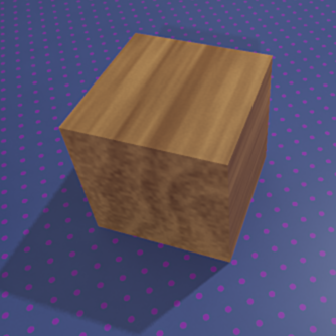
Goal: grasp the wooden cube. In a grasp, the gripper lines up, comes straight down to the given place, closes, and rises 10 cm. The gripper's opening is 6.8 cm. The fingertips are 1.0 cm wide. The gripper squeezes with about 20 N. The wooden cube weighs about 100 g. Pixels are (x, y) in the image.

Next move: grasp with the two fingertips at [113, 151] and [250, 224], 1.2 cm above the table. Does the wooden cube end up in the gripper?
Yes.
